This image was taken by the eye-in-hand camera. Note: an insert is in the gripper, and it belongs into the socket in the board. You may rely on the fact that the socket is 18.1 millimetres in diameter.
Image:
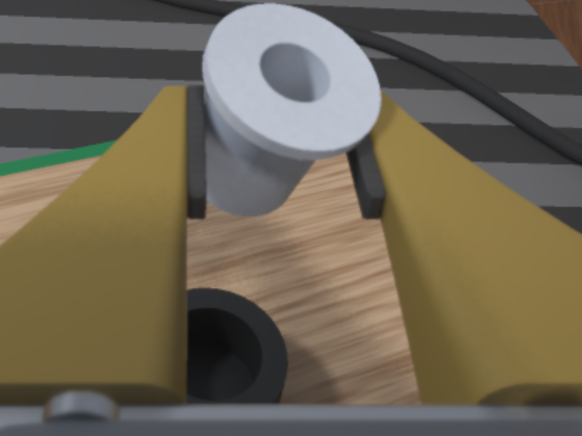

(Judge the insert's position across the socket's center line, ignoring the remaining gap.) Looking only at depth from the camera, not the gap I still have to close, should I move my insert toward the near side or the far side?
Toward the far side.
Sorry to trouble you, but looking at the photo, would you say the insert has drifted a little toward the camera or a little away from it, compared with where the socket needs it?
toward
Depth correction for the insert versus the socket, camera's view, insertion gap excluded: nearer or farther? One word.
farther
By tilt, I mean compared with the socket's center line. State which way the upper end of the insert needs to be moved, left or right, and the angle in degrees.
Left, 13 degrees
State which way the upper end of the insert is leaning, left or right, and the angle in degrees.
Right, 13 degrees
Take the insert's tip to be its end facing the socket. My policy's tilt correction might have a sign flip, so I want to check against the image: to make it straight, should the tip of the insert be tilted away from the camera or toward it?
The tip should be tilted toward the camera.
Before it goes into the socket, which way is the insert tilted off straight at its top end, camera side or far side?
Camera side
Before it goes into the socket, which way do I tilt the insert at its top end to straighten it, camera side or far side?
Far side
